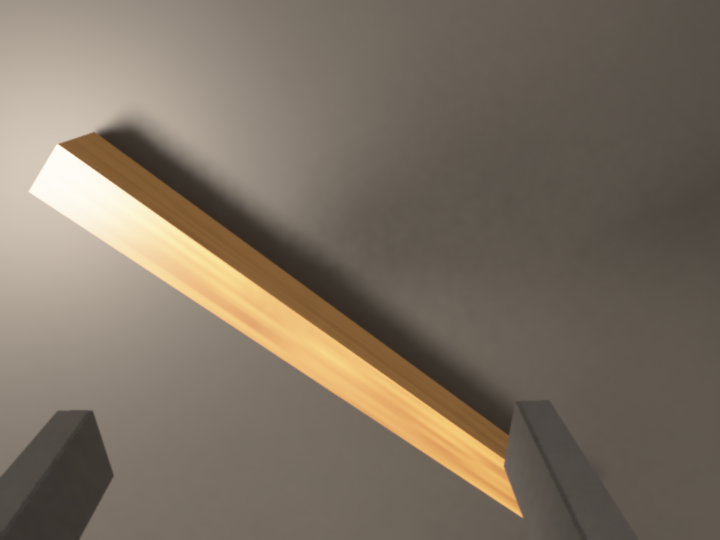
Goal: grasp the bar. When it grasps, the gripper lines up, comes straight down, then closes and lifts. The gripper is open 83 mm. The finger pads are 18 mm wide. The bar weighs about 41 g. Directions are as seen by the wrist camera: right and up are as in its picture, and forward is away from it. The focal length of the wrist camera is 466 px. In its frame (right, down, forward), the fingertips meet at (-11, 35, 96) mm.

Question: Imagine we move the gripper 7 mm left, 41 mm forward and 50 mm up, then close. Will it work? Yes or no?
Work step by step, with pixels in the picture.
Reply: Open fingertips: (159, 218) and (441, 215)
Their height above the table: 10 mm
Way in: a finger hits the bar at (151, 258).
Answer: No

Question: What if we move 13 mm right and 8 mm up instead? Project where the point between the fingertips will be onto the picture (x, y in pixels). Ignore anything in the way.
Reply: (372, 398)

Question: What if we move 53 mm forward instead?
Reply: (326, 378)

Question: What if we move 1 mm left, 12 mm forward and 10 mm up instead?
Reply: (308, 378)

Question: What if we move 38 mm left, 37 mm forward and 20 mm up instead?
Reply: (188, 322)
